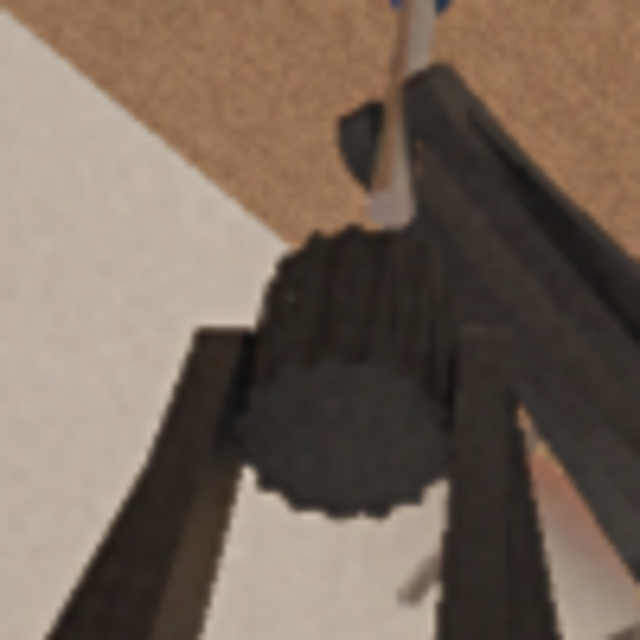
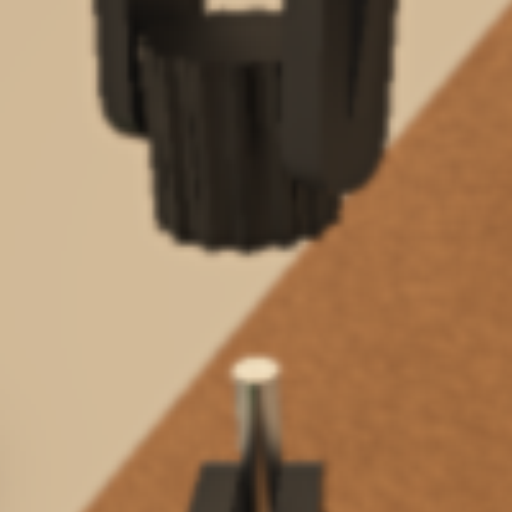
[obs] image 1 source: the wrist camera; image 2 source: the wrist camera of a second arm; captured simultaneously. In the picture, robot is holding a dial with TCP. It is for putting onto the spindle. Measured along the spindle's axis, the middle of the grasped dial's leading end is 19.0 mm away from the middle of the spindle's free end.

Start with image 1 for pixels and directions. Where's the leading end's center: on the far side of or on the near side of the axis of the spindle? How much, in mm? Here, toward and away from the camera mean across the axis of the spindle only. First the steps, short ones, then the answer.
Image 1: leading end at (365, 305), spindle at (390, 210)
Image 2: leading end at (249, 214), spindle at (256, 369)
Let g be the gap along the axis, d the offset away from image 1's camera, and s the offset to the right in image 1
s ≈ -1.2 mm
In image 1 it looks 10.1 mm out along the axis: 0.59 g + 0.81 d = 10.1
In image 2 it looks 17.3 mm out along the axis: 0.86 g - 0.32 d - 0.4 s = 17.3
Solving: g = 19.0 mm, d = -1.4 mm
=> near side, 1.4 mm
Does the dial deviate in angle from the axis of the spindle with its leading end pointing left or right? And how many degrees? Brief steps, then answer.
Leading end at (365, 305)
20 mm back along its center line: (345, 439)
If it were straight, that would be at (346, 440)
The difference has a component of 0.9 px left
At about 10.75 px/mm, that's 0.9 / 10.75 = 0.1 mm
Its rear end leans asin(0.1 / 20) = 0° that way
=> 0°
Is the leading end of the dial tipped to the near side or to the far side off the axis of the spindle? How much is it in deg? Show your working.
If it were straight, the dial would be seen about 40° from end-on
It's seen about 39° from end-on
Its rear end leans 40 - 39 = 1° to the near side, so its leading end points to the far side
=> far side, 1°
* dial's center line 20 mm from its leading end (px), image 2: (238, 38)
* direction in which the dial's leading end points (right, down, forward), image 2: [0.00, 0.89, 0.46]
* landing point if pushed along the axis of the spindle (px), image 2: (258, 361)
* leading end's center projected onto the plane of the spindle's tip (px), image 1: (381, 198)
